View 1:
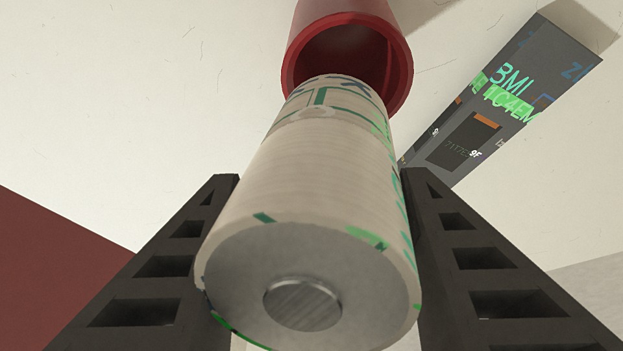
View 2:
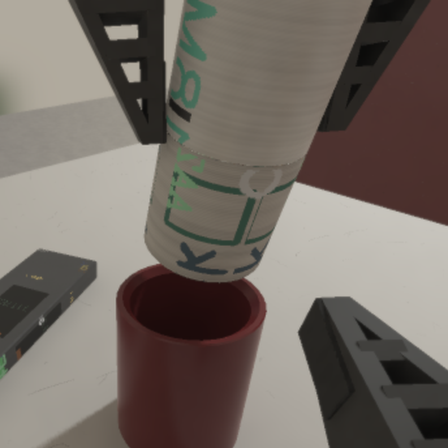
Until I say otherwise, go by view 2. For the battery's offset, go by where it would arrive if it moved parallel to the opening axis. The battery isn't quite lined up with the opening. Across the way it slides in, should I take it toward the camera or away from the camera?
toward
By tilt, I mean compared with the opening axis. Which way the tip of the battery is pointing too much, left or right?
It points too much to the left.
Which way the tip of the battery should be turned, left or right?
It should be turned to the right.
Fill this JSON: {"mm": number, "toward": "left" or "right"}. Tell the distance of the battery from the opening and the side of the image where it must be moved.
{"mm": 2, "toward": "left"}
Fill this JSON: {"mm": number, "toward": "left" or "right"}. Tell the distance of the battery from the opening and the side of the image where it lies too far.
{"mm": 2, "toward": "right"}
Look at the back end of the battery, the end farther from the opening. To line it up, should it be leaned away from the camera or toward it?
Away
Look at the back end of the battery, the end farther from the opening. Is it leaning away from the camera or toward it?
Toward it
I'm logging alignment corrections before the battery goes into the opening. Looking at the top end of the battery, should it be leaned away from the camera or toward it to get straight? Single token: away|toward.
away
